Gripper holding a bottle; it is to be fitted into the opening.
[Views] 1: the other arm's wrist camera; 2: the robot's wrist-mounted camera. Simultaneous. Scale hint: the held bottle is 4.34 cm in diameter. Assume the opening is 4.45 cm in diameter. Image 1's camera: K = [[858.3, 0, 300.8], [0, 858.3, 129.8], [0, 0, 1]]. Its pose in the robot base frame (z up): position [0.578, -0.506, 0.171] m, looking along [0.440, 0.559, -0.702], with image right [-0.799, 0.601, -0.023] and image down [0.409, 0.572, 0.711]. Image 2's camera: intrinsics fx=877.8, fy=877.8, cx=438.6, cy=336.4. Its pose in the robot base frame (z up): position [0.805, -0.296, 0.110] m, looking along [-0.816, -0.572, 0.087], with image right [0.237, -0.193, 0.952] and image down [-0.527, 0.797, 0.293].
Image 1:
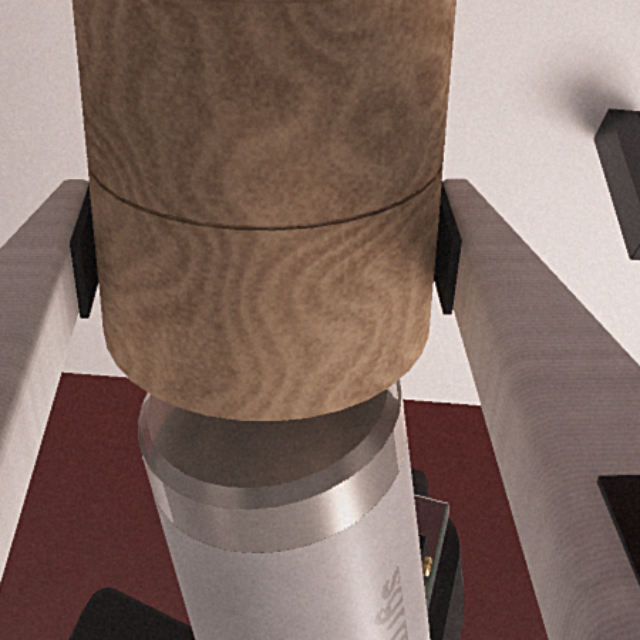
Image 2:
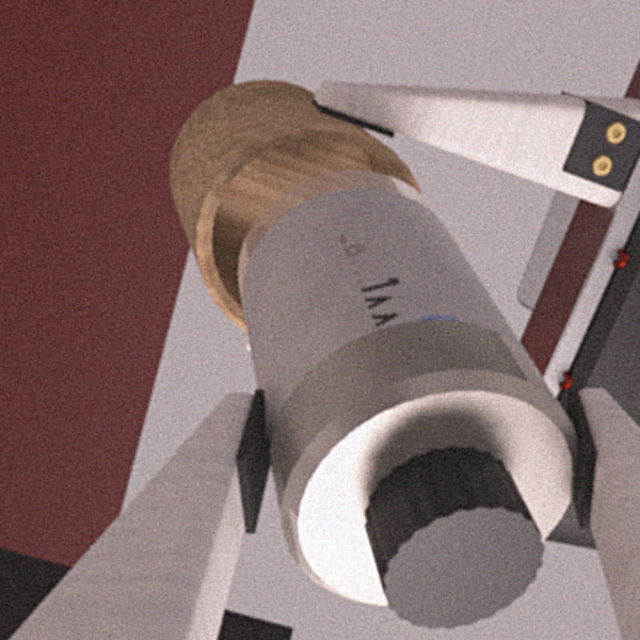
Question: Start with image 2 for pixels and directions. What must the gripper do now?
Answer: Swing the bottle's rear end 5 degrees to the right and 7 degrees toward the top of the picture, pivoting on its leading end. Move the bottle 2 mm to the left and 1 mm toward the top of the picture. Then guide it straight in.
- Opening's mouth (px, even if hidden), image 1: x=267, y=308
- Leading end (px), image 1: x=267, y=390
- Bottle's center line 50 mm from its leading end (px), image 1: x=308, y=596
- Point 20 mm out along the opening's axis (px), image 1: x=268, y=409
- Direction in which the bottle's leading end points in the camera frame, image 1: [-0.14, -0.90, -0.42]
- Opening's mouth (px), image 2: x=317, y=241
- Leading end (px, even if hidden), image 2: x=345, y=265
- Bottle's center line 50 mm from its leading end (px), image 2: x=402, y=410
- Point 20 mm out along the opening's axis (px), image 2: x=341, y=273
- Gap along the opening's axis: 14 mm
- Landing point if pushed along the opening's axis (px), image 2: x=328, y=243
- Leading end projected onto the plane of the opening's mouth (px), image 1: x=266, y=317
